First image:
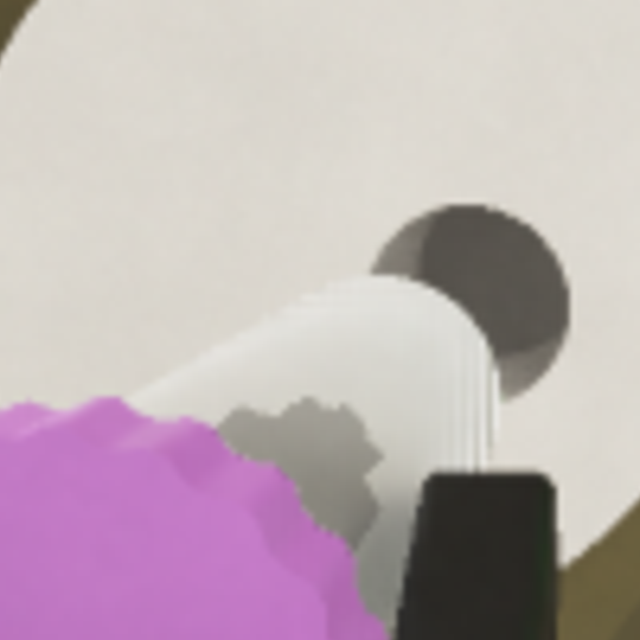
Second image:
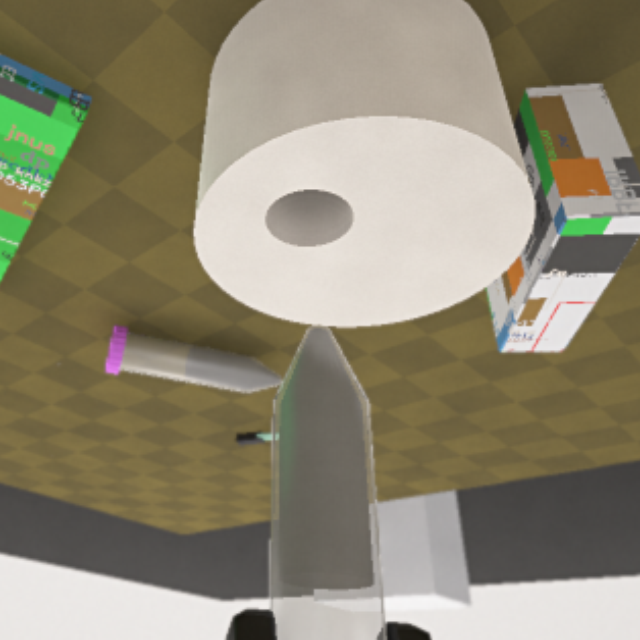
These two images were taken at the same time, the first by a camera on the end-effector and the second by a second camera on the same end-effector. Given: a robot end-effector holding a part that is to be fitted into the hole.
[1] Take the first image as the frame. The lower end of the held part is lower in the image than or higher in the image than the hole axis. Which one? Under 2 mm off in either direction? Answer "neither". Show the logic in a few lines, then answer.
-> Tip at [409, 365], hole at [466, 307]
Gap along the axis ≈ 34.7 mm
Pushed straight in, it lands at [454, 318]
Its miss has a component of 10.9 px down in the image
Scale that way ≈ 8.77 px/mm
Offset = 10.9 / 8.77 = 1.2 mm
Answer: neither
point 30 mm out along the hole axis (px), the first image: [430, 345]
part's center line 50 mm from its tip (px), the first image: [299, 480]
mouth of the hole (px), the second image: [309, 219]
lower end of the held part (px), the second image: [318, 330]
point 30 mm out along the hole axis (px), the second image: [311, 315]
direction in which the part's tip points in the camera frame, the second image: [0.07, -0.83, 0.55]
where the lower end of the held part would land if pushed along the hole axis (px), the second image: [315, 217]
